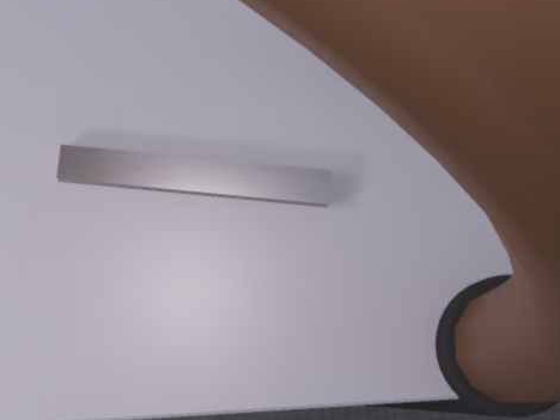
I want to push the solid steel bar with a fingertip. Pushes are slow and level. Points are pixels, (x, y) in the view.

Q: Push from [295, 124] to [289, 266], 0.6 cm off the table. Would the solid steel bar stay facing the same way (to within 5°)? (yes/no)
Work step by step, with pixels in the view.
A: In the view, it goes mostly down.
The center of mass is at [194, 176].
The push's line passes right of the center of mass.
Pushing down, right of the center of mass, turns it clockwise.
Answer: no
